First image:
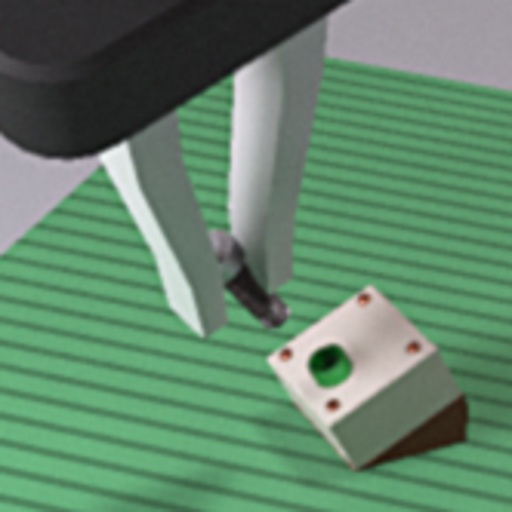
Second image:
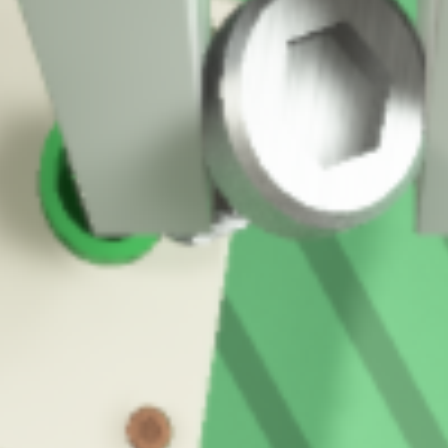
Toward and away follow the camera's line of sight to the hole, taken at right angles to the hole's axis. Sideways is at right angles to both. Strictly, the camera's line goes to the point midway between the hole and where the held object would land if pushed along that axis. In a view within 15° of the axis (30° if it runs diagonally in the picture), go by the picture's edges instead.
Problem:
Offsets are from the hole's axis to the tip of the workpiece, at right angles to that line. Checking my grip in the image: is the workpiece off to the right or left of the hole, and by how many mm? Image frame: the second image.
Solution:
Right, 5.4 mm
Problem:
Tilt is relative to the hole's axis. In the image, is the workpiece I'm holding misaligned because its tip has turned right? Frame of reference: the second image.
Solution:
No
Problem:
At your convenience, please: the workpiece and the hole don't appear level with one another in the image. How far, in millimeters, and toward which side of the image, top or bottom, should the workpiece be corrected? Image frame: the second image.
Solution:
Toward the top, 3.2 mm
